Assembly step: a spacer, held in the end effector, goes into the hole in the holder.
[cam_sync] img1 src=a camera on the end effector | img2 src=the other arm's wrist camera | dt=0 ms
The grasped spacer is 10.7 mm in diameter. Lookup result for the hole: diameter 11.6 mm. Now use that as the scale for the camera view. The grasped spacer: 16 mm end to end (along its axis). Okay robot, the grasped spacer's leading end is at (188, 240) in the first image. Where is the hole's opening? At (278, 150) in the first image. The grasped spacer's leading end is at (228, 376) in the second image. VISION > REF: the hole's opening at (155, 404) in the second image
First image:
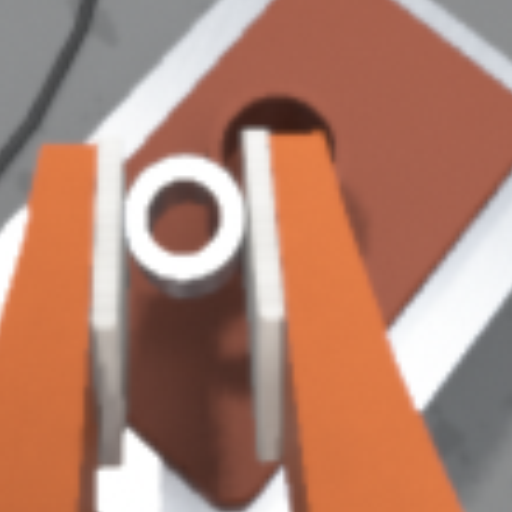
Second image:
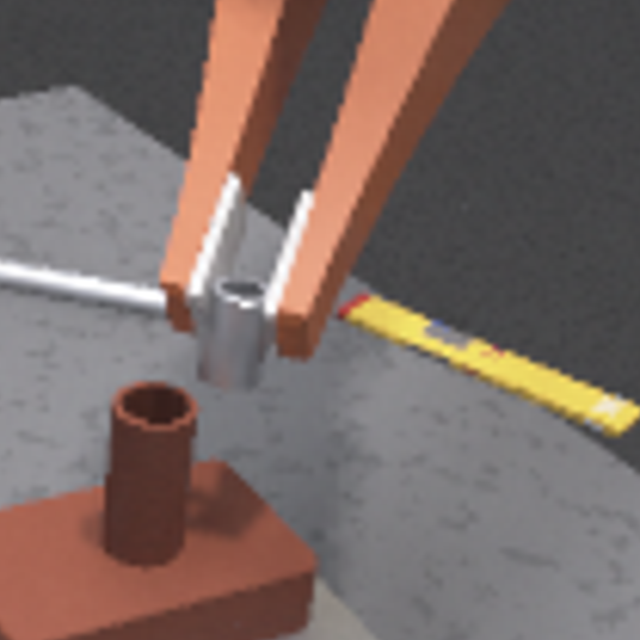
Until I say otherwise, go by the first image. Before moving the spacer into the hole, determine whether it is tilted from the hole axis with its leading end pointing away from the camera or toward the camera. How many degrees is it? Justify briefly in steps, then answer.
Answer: Leading end at (188, 240)
10 mm back along its center line: (185, 226)
If it were straight, that would be at (187, 213)
The difference has a component of 12.4 px toward the camera
At about 10.97 px/mm, that's 12.4 / 10.97 = 1.1 mm
Its top leans asin(1.1 / 10) = 6° that way, so its leading end points away from the camera
=> Away, 6°
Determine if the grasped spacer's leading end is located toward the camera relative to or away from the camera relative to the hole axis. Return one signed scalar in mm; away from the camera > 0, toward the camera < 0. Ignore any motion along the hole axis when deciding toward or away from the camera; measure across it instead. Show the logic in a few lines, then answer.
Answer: The first image: leading end at (188, 240), hole at (278, 150)
The second image: leading end at (228, 376), hole at (155, 404)
Let g be the gap along the axis, d the offset away from the first image's camera, and s the offset to the right in the first image
s ≈ -8.2 mm
In the first image it looks -9.8 mm out along the axis: 0.29 g + 0.95 d + 0.08 s = -9.8
In the second image it looks 5.8 mm out along the axis: 0.85 g - 0.49 d + 0.21 s = 5.8
Solving: g = 2.8 mm, d = -10.5 mm
=> -10.5
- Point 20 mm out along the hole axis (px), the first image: (288, 85)
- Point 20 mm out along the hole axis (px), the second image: (166, 298)
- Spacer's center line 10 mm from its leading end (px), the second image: (237, 322)
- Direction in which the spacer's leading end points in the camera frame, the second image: [-0.15, 0.89, 0.44]
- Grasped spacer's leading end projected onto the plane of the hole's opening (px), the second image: (226, 390)
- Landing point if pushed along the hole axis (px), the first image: (188, 247)
